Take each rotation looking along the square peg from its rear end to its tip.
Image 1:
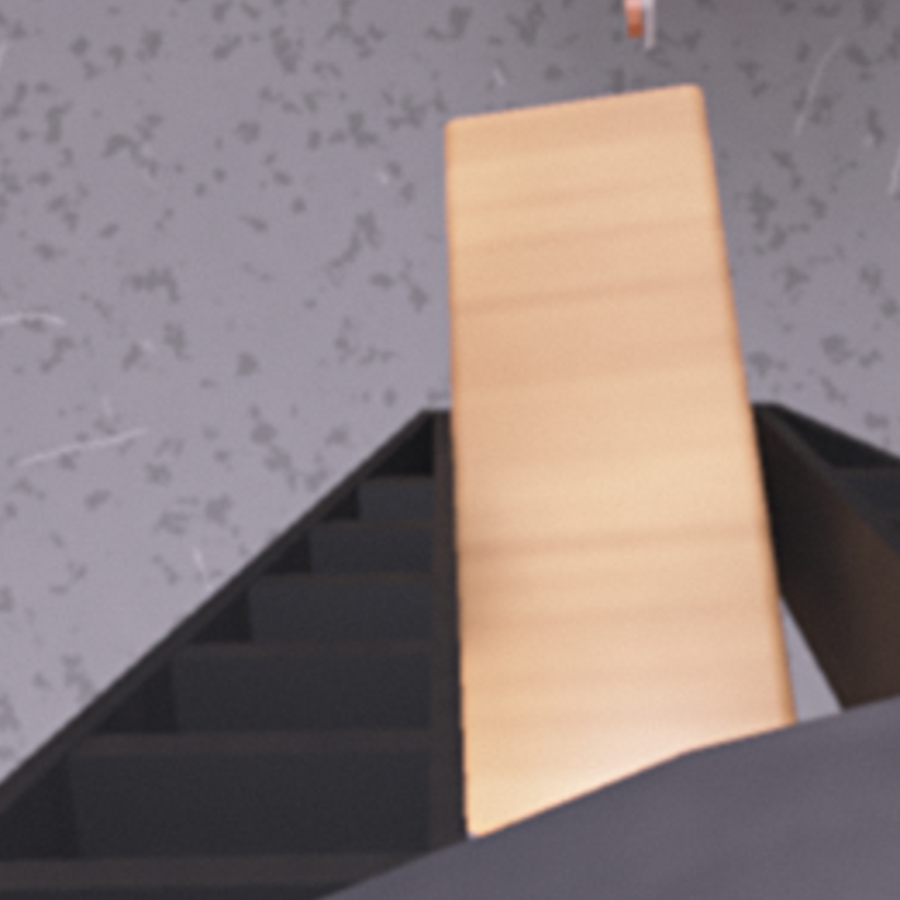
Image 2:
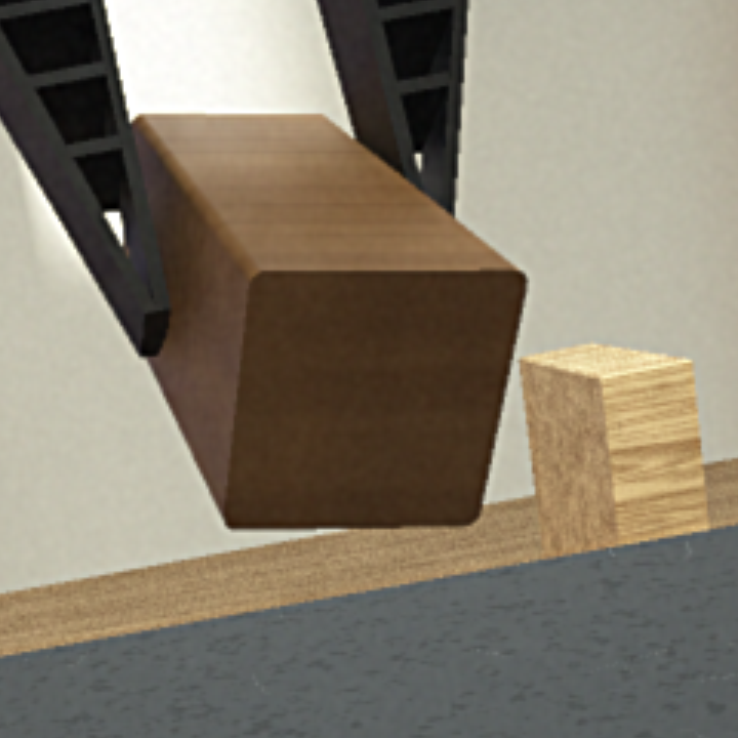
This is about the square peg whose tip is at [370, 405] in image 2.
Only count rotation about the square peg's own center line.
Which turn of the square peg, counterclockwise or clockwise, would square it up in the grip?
Clockwise
